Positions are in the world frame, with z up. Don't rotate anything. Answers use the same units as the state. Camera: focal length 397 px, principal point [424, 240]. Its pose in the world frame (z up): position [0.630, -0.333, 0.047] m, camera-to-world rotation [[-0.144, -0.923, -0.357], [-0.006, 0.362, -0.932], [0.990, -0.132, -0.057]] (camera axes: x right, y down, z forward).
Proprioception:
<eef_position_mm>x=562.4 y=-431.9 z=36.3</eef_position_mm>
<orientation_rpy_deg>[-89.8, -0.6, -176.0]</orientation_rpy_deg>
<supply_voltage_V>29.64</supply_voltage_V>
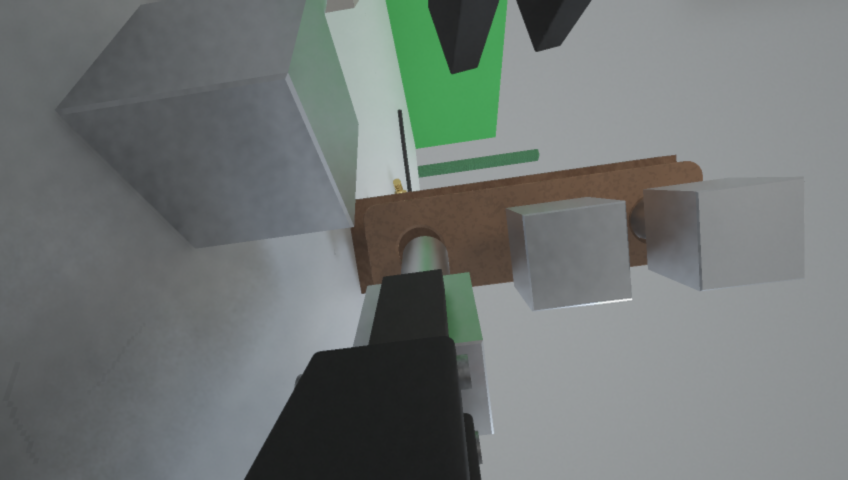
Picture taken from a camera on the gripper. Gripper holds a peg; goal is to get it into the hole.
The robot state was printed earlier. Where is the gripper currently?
x=562.4 y=-431.9 z=36.3

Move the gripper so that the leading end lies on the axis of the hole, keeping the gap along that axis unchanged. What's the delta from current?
x=0.4 y=-0.1 z=-2.4
